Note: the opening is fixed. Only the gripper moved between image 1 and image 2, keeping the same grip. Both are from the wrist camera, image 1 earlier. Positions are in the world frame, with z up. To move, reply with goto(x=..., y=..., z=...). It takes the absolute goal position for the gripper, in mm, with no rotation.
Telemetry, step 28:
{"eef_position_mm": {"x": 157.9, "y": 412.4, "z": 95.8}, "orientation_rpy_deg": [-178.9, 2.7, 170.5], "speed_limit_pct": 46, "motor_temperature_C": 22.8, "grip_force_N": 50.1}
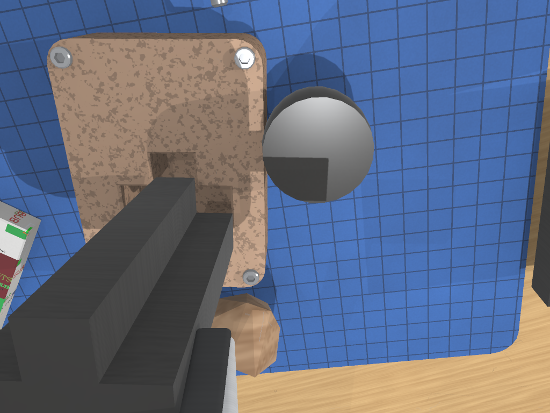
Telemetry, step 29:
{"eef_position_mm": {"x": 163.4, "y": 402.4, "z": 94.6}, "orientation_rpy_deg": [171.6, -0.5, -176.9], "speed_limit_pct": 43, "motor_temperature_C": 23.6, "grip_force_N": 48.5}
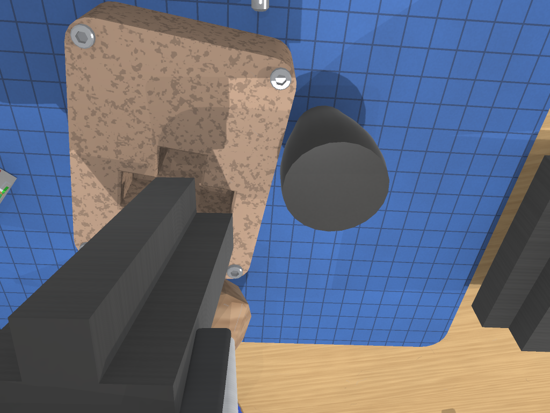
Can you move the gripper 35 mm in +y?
goto(x=163.4, y=437.4, z=94.6)
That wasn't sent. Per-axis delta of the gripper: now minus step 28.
{"x": 5.5, "y": -10.0, "z": -1.2}
